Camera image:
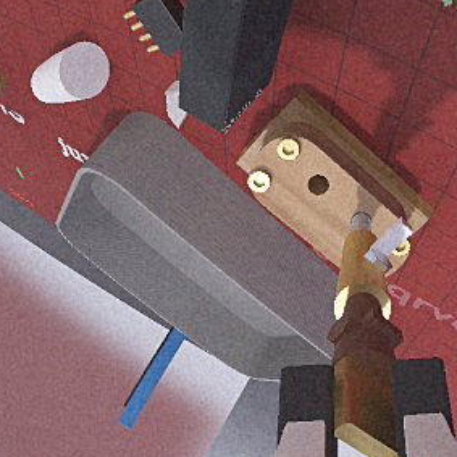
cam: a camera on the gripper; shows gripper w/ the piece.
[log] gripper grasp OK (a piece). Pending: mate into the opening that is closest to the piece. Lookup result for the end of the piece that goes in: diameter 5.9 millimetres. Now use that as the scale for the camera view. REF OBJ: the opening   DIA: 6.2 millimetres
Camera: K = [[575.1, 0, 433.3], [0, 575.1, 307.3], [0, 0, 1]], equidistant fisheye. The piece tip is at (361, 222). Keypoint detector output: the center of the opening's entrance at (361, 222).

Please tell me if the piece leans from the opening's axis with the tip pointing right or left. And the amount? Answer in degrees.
0°
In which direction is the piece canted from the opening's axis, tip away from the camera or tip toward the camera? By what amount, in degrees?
0°
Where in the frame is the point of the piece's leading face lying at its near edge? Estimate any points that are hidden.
(361, 212)
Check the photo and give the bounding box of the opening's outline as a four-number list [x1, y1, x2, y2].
[350, 212, 371, 231]
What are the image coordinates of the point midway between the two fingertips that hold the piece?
(363, 376)
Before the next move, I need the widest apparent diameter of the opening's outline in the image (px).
21 px
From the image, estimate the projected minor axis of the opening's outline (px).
19 px
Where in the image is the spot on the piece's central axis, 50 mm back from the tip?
(362, 310)
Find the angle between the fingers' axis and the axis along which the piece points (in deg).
16°
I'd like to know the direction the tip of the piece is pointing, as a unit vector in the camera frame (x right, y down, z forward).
[-0.12, -0.51, 0.85]
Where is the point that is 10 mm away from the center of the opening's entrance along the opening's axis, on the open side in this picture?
(361, 235)
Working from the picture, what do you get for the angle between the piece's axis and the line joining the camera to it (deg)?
22°
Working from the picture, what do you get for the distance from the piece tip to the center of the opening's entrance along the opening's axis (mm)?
0.1 mm
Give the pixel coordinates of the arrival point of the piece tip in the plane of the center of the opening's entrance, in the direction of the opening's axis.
(361, 222)
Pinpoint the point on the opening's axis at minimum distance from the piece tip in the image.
(361, 222)
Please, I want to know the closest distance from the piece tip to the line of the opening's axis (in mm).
0.0 mm
